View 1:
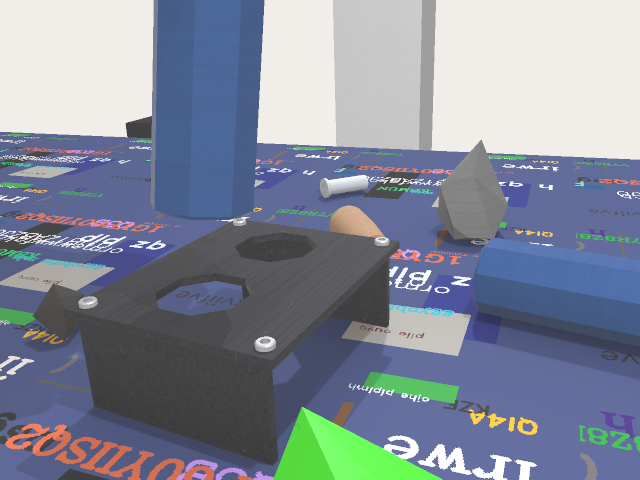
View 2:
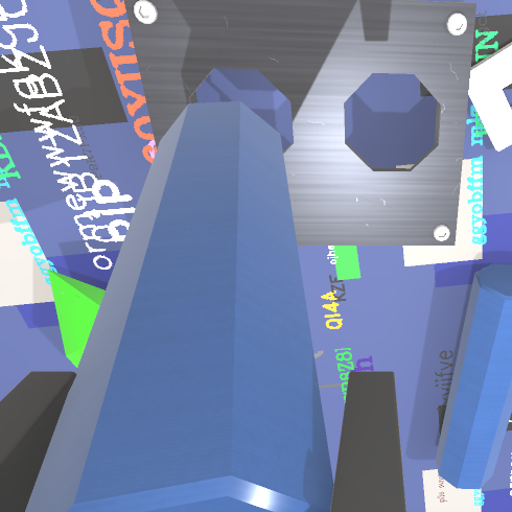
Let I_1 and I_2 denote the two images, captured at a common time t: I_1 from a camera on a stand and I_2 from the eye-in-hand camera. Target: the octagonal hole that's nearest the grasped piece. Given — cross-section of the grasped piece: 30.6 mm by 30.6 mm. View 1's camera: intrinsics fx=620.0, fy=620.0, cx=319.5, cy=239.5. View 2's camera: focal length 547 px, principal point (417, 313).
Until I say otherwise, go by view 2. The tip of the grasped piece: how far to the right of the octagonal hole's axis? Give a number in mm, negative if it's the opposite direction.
0.2
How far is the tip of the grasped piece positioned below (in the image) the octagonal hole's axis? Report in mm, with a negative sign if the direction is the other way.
2.4
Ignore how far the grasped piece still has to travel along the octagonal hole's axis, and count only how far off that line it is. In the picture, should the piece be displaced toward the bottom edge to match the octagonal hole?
No
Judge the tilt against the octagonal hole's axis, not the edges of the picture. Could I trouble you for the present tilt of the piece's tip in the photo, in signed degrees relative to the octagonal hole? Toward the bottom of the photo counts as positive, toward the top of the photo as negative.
-3°
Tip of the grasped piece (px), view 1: (201, 210)
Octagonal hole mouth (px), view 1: (203, 292)
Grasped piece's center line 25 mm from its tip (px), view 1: (204, 131)
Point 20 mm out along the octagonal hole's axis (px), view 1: (197, 237)
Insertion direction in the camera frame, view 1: [0.03, 0.94, 0.34]
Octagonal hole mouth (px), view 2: (242, 121)
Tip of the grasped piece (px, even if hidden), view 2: (226, 158)
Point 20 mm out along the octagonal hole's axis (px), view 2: (230, 140)
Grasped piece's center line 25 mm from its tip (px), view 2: (223, 195)
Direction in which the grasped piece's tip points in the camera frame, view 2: [-0.25, -0.58, 0.78]
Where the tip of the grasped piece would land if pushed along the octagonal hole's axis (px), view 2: (244, 129)
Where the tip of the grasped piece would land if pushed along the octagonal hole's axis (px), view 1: (210, 293)
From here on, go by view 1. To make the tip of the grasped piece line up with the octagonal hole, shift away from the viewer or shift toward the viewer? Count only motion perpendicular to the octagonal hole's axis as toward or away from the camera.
Away
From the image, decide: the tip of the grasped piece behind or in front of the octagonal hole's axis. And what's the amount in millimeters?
1.3 mm in front
